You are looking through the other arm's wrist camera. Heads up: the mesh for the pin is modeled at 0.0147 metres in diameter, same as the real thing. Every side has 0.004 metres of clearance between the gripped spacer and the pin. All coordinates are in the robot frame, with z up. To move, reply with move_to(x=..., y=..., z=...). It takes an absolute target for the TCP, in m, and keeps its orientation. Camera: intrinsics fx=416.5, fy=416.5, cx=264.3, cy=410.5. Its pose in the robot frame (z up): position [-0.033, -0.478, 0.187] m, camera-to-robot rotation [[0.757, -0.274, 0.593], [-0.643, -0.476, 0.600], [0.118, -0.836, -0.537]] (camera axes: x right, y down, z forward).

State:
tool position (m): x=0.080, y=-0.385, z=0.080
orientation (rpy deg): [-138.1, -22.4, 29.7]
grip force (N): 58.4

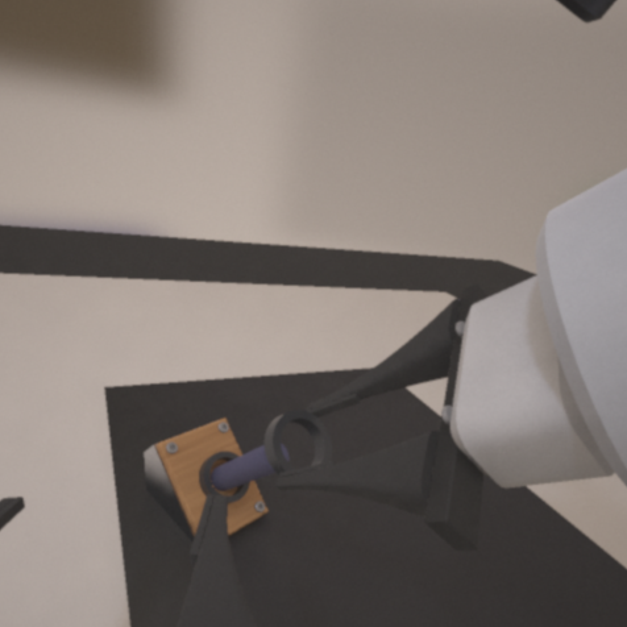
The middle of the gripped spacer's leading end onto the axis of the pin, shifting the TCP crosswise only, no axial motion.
move_to(x=0.085, y=-0.385, z=0.080)
